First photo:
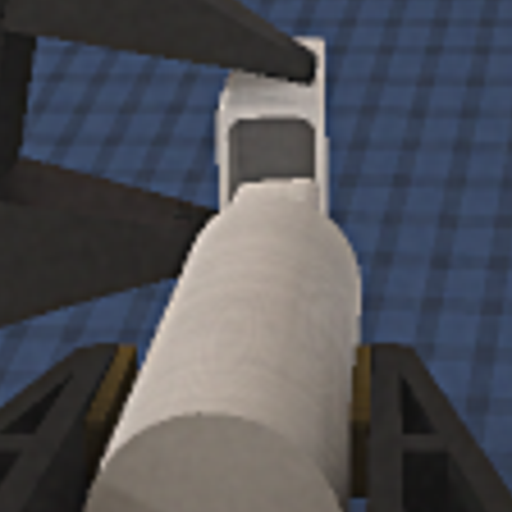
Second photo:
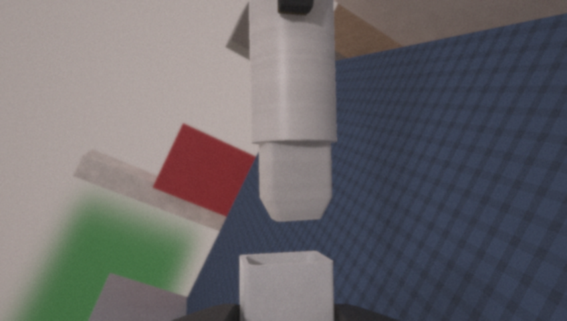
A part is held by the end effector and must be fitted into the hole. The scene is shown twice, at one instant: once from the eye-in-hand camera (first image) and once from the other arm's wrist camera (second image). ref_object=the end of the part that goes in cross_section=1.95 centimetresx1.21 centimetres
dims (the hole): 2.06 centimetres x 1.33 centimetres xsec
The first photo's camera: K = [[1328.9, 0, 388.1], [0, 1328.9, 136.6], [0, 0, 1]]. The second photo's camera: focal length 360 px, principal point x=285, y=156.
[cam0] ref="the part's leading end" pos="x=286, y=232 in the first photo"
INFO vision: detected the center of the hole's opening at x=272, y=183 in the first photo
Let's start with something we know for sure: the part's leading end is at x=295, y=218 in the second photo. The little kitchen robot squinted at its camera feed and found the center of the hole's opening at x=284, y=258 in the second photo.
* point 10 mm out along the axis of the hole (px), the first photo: x=270, y=204
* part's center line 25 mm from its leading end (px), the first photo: x=271, y=296
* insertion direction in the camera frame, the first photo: [-0.05, -0.27, 0.96]
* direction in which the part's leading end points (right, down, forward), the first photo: [0.00, -0.26, 0.97]
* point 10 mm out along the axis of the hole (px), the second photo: x=283, y=222
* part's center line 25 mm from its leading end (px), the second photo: x=294, y=132
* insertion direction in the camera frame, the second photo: [0.02, 1.00, -0.08]
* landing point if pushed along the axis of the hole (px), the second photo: x=296, y=255
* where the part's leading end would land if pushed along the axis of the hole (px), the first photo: x=288, y=208

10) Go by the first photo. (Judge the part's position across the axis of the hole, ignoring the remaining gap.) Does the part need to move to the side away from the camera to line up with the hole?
No

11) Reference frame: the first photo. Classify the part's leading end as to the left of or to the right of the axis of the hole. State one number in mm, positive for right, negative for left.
3

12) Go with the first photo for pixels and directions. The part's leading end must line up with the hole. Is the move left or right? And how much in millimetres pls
3 mm left

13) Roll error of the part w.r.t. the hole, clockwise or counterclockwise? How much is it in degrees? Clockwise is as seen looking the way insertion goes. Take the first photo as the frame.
4° counterclockwise

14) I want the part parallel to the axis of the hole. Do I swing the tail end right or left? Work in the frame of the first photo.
right

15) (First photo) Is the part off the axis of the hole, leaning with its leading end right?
yes

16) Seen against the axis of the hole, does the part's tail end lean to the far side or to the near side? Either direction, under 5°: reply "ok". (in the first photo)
ok

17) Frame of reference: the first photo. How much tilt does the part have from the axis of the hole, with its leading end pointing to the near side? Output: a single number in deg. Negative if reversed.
0

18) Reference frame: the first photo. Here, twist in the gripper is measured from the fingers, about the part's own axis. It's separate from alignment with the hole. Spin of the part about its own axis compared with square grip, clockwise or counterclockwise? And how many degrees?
4° counterclockwise
